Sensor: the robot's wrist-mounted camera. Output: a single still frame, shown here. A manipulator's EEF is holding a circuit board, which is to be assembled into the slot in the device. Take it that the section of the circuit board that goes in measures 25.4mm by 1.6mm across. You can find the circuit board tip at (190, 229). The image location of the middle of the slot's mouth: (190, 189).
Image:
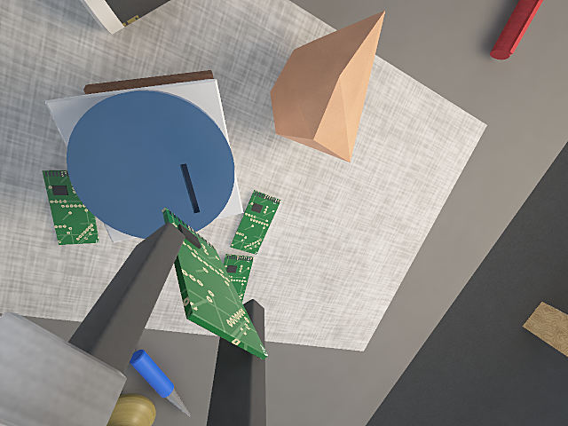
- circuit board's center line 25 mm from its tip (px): (203, 265)
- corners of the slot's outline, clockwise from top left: (179, 164), (186, 163), (200, 212), (194, 213)
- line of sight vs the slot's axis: 20°
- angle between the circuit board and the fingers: 22°
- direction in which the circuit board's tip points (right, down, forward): [-0.44, -0.38, 0.81]
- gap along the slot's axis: 42.3 mm
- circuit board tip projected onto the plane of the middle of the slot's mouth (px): (190, 190)
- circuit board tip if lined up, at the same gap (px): (189, 228)

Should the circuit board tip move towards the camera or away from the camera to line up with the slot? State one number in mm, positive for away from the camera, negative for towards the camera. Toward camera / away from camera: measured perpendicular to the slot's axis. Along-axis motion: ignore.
-0.5

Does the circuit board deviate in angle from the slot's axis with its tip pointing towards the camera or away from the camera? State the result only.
away

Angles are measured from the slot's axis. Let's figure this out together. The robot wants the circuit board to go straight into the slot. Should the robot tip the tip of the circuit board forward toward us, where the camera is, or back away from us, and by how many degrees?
Forward toward us, 2 degrees.

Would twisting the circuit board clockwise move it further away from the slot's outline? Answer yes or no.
No

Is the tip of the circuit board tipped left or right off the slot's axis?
left

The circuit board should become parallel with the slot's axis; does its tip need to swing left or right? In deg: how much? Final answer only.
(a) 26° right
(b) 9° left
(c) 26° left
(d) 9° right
d
